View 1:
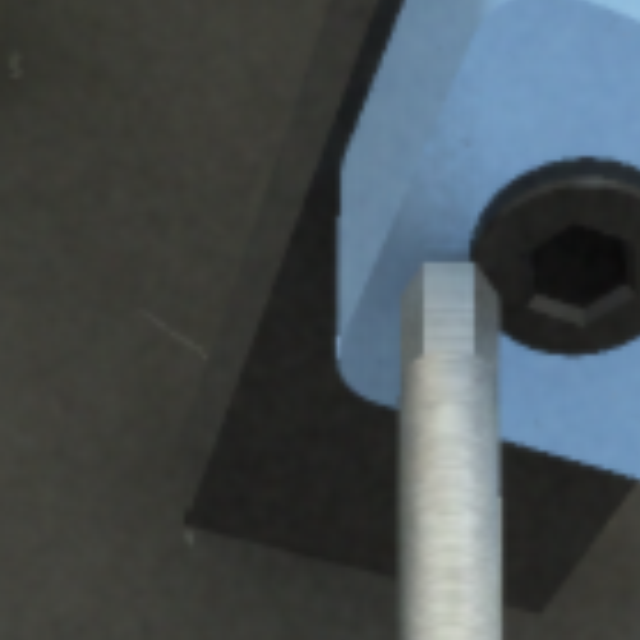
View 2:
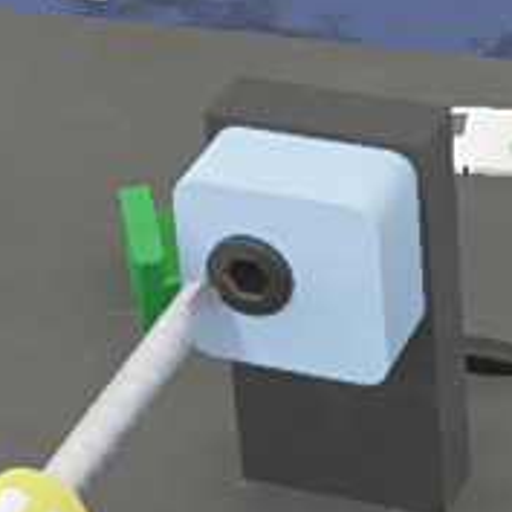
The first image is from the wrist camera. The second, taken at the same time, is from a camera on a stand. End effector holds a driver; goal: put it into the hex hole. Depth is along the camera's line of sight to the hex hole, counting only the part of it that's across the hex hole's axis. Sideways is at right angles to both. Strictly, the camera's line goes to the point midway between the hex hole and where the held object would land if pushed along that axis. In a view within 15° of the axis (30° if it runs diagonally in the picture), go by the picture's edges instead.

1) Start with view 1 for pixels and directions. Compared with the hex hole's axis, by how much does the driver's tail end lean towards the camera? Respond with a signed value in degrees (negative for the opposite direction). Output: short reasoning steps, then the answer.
Tip at (449, 291)
30 mm back along its center line: (449, 592)
If it were straight, that would be at (449, 592)
The difference has a component of 0.2 px away from the camera
At about 7.64 px/mm, that's 0.2 / 7.64 = 0.0 mm
Its tail end leans asin(0.0 / 30) = 0° that way
Final answer: 0
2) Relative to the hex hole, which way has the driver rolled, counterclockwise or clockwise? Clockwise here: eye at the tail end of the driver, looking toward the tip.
counterclockwise
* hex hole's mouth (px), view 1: (579, 275)
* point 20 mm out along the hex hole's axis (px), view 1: (583, 474)
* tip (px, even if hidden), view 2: (204, 294)
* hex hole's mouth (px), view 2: (246, 279)
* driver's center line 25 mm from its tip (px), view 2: (150, 367)
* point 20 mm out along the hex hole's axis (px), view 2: (204, 337)
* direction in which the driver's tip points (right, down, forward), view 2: [0.31, -0.46, 0.84]
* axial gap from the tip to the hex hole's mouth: 0.2 mm
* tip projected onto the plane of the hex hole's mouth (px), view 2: (205, 294)
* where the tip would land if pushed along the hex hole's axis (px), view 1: (449, 290)
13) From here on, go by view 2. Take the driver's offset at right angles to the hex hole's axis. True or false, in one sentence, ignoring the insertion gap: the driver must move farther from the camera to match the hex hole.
False, it must not move farther from the camera.
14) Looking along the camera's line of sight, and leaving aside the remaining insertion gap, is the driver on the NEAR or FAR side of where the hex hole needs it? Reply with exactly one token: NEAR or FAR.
FAR
